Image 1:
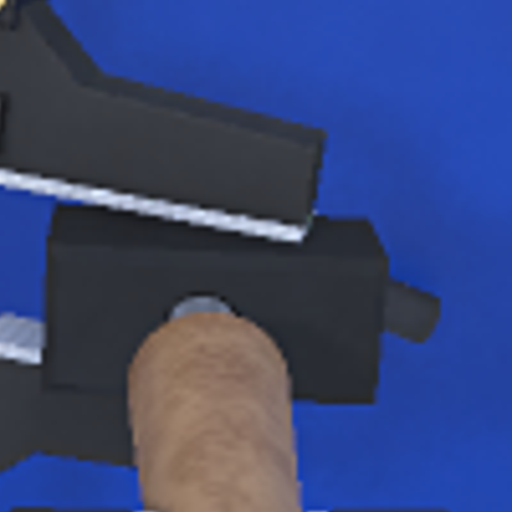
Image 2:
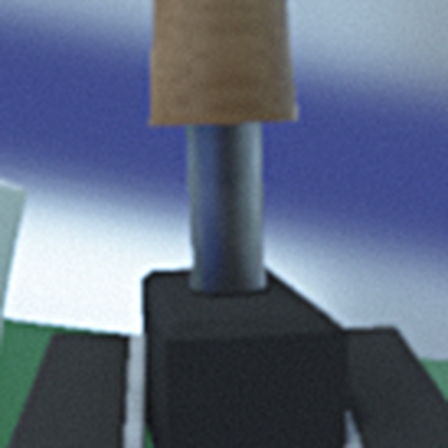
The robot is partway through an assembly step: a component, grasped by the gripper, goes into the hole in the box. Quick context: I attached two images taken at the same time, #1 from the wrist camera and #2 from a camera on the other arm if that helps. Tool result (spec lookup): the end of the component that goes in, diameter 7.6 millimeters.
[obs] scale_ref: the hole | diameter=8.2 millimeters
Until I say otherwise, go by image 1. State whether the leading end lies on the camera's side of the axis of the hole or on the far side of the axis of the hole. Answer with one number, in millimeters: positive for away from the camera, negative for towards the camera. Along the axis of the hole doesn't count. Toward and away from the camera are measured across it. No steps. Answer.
-0.2
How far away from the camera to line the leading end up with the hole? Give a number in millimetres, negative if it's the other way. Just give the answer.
0.2
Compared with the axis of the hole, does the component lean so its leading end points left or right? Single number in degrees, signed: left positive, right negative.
0
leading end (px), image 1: (201, 330)
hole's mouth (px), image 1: (202, 331)
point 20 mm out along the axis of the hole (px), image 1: (209, 400)
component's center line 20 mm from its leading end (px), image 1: (209, 399)
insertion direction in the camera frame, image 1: [-0.04, -0.19, 0.98]
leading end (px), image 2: (228, 288)
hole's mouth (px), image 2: (229, 289)
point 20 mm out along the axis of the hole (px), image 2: (224, 97)
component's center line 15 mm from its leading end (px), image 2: (224, 144)
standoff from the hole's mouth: 0.2 mm
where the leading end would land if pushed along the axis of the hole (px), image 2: (228, 290)
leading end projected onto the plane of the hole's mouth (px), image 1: (201, 329)
